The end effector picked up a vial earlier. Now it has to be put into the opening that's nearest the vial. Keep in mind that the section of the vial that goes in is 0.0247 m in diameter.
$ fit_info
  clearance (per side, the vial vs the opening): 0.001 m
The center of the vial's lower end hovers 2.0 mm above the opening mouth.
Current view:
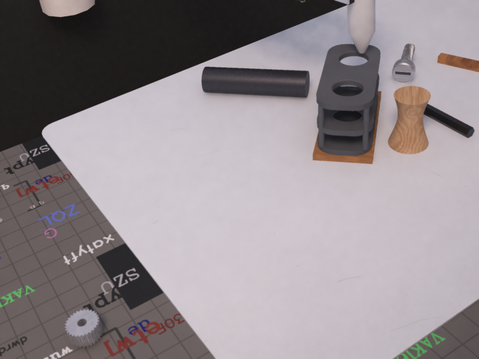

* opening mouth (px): (353, 58)
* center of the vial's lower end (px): (362, 51)
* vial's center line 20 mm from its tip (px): (361, 32)
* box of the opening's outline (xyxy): [339, 51, 368, 65]
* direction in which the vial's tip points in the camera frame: [0.14, 0.75, 0.65]
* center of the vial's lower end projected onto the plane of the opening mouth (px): (362, 53)

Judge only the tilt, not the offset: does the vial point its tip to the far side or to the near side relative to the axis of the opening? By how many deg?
3° to the far side

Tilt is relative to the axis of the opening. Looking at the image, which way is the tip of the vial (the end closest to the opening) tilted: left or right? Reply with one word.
right

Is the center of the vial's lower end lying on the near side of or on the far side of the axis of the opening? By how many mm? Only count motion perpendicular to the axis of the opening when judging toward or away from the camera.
8 mm to the far side

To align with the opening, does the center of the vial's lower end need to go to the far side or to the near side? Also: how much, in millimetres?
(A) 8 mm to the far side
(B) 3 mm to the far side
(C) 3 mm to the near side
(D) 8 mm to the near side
D
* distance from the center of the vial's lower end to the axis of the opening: 11 mm
